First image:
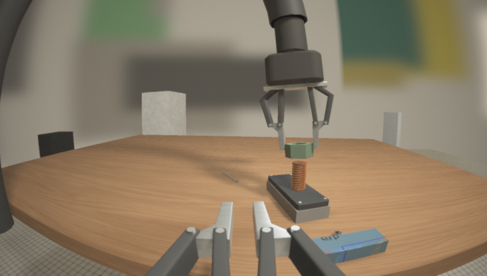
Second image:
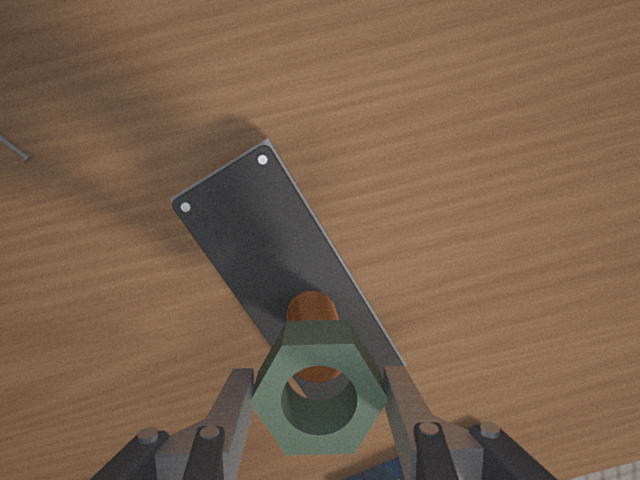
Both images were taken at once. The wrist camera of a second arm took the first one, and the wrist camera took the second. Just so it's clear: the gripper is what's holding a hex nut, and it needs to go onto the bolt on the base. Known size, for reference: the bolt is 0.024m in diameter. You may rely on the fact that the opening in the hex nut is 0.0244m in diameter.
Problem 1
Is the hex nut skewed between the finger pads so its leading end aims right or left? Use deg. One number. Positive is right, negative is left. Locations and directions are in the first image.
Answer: 0.0
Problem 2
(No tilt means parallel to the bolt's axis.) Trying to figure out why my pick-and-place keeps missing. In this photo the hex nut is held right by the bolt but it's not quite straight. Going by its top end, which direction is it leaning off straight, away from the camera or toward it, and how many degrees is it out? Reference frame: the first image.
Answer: Away from the camera, 3.7°
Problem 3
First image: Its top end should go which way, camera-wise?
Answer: Toward the camera.
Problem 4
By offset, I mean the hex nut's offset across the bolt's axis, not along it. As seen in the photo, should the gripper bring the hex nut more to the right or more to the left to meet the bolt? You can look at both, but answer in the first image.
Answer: It should bring it more to the right.
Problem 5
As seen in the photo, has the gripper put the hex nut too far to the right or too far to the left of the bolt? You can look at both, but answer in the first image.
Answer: It has put it too far to the left.
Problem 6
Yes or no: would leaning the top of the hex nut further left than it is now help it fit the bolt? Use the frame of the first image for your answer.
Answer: no
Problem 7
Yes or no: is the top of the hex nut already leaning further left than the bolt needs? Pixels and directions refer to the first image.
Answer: yes
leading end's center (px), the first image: x=299, y=156
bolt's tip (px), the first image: x=299, y=162
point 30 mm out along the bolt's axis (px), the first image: x=300, y=143
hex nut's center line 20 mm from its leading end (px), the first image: x=298, y=143
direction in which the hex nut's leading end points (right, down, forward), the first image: [0.05, 1.00, 0.05]
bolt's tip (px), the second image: x=318, y=357
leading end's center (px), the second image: x=318, y=369
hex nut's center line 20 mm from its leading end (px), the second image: x=319, y=400
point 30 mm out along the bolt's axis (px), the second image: x=327, y=405
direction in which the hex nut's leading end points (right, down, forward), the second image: [-0.01, -0.19, 0.98]
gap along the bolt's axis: 9 mm
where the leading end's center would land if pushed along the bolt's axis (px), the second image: x=316, y=357
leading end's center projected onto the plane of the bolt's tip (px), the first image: x=299, y=162
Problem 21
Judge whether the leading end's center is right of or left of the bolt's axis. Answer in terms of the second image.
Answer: left
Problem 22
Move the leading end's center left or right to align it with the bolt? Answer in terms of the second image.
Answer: right
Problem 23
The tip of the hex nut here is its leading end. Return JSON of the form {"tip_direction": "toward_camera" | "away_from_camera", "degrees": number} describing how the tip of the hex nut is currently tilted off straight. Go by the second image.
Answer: {"tip_direction": "away_from_camera", "degrees": 4.0}
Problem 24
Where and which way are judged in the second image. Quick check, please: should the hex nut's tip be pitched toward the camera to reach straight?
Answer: Yes
